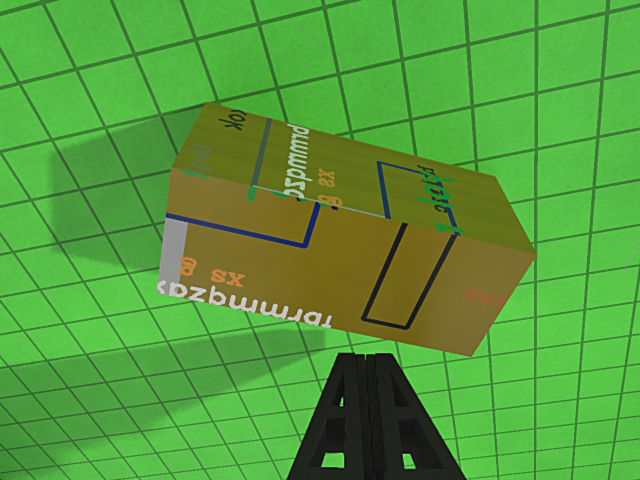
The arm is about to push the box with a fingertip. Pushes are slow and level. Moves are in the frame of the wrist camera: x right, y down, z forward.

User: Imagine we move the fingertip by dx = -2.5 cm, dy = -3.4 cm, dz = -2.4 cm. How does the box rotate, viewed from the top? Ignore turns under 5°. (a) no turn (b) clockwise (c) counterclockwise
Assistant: b
